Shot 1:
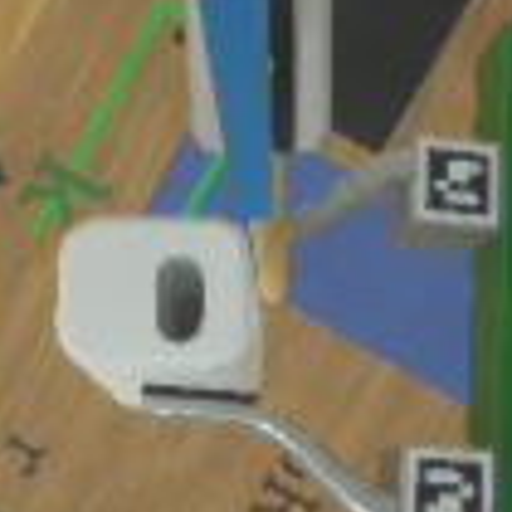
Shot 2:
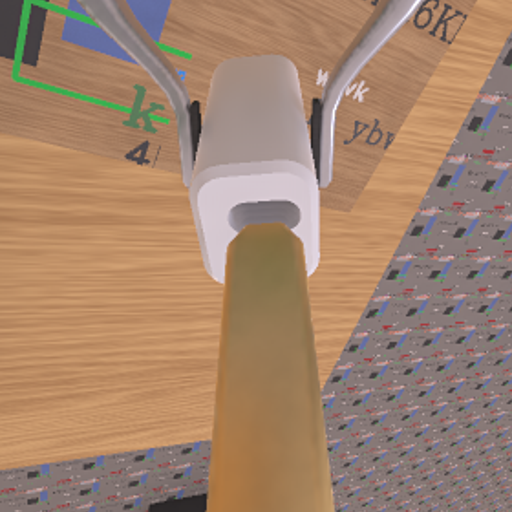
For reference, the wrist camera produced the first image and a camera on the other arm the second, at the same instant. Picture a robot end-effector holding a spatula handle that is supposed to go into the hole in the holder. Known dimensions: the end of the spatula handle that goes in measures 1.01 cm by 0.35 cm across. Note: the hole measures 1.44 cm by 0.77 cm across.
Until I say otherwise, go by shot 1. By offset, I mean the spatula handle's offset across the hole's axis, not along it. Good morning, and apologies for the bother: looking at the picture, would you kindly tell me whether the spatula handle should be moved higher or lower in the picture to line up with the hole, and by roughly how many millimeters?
Higher, by 1.1 mm
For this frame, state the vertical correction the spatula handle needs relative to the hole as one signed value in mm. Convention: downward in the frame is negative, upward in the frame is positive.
+1.1 mm
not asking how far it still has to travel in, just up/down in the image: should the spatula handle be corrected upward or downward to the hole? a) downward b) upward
b
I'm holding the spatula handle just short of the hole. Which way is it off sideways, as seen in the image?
Right.
